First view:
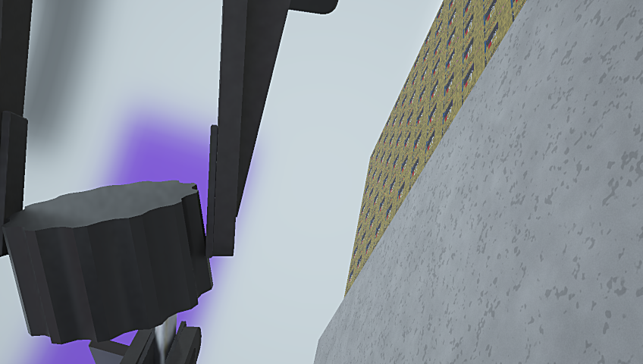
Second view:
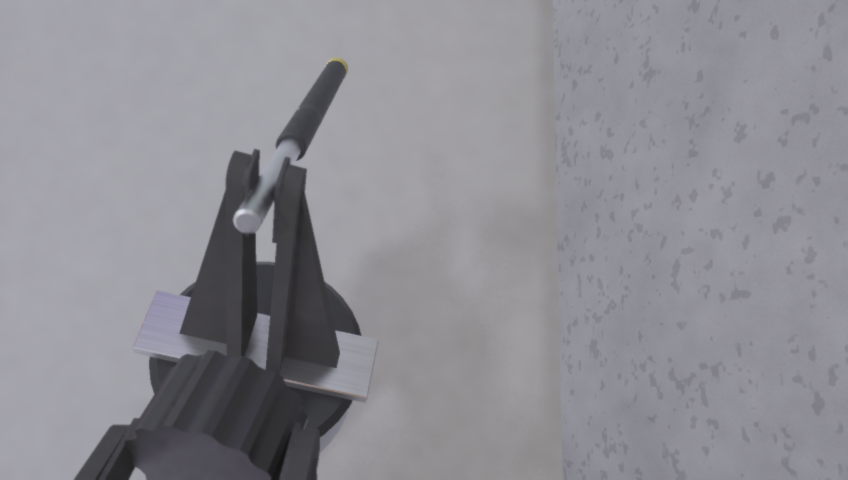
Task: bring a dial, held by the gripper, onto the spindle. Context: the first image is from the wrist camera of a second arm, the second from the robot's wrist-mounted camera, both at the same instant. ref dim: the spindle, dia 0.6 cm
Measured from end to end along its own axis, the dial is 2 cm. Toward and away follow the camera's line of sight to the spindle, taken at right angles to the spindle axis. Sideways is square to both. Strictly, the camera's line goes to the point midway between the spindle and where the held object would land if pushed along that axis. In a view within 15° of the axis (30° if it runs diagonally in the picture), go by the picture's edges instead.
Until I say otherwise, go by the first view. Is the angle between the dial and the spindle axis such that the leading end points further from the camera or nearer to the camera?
Further
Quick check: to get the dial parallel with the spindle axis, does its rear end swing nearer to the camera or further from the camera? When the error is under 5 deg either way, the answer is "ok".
Further
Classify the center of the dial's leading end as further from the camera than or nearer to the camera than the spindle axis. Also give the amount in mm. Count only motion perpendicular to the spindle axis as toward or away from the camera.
Nearer, 44.2 mm
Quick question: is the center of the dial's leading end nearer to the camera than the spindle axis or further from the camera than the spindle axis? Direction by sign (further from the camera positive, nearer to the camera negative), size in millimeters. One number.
-44.2
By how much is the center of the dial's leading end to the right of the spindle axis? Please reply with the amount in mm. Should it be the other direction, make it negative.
-9.4
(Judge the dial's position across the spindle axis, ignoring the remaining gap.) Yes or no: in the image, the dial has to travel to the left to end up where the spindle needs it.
No
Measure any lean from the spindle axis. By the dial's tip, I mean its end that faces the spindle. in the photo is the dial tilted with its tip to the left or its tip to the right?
right
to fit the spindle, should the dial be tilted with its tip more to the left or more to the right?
left
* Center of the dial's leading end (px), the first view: (125, 297)
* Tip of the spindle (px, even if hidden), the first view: (167, 286)
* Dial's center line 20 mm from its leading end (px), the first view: (106, 201)
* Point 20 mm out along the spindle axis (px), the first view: (170, 217)
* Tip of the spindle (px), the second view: (246, 222)
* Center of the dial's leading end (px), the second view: (238, 398)
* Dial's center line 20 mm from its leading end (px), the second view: (201, 473)
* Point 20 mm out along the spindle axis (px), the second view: (219, 268)
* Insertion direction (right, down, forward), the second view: [0.01, -0.46, 0.89]
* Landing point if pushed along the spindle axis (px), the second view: (244, 384)
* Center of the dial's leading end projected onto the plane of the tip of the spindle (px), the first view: (124, 323)
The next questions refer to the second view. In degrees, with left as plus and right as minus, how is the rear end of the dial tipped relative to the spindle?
+4°
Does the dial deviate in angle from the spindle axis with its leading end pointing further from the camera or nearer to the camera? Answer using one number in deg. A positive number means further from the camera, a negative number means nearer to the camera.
-17
